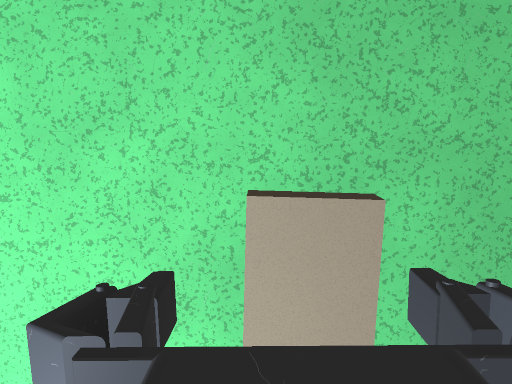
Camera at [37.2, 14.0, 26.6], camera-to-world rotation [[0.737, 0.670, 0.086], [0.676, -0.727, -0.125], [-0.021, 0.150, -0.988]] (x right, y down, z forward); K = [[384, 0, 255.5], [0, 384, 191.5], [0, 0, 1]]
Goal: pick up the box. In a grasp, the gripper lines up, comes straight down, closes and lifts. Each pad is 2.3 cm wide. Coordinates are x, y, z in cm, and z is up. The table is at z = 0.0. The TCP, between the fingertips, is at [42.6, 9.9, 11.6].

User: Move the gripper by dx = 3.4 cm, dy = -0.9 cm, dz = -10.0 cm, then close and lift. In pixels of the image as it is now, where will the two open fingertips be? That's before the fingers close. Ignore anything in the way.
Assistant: [237, 276] and [378, 274]

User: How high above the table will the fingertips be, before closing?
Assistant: 1.5 cm

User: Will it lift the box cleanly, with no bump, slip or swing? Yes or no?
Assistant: Yes

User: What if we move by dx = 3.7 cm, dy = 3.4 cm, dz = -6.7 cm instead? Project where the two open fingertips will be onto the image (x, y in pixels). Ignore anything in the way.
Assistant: [286, 249] and [451, 247]

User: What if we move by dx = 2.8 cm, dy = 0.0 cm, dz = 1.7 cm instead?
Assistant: [221, 364] and [479, 363]

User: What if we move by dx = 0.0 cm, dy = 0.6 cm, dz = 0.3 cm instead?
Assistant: [183, 289] and [422, 287]

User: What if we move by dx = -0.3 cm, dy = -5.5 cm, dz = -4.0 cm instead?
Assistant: [121, 332] and [300, 330]
